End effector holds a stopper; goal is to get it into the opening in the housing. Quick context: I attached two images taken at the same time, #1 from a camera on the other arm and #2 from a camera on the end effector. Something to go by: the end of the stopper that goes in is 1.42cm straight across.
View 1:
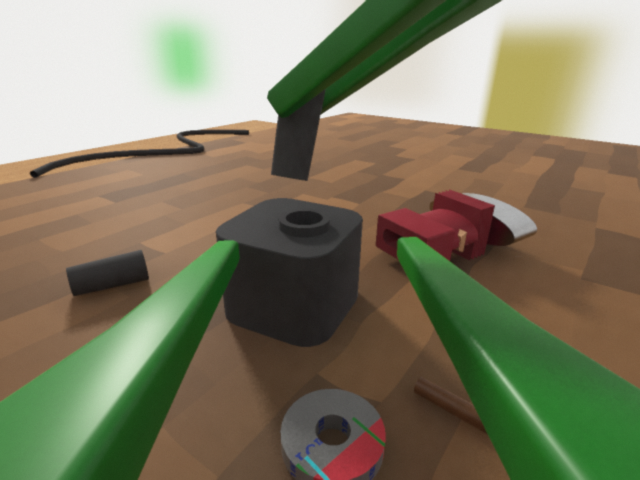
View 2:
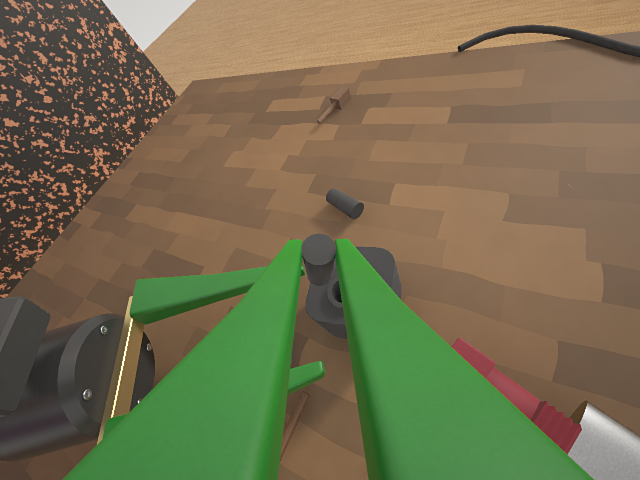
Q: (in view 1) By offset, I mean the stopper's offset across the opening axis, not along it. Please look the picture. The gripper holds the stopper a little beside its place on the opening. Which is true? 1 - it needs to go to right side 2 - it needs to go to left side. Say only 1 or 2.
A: 1
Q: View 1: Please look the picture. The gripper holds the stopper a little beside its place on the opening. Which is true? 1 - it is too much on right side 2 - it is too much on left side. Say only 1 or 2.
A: 2
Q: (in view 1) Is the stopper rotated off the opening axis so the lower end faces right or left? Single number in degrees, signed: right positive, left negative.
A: -10
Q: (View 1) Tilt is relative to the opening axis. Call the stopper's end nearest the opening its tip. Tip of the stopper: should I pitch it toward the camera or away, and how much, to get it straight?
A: Away, 16°
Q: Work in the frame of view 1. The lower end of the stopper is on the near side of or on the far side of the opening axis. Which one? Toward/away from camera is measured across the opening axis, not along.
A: near side
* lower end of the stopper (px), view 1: (289, 177)
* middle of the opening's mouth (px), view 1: (304, 217)
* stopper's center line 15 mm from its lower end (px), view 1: (296, 134)
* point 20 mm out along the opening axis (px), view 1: (304, 167)
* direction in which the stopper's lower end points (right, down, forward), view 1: [-0.17, 0.97, 0.16]
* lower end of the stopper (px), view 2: (319, 273)
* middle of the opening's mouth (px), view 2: (344, 290)
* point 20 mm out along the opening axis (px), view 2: (334, 276)
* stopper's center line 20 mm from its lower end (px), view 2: (318, 259)
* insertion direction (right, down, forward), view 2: [0.32, 0.50, 0.80]
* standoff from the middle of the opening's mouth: 18.4 mm
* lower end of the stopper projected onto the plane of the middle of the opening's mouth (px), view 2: (329, 286)
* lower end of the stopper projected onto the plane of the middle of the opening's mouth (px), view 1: (290, 225)
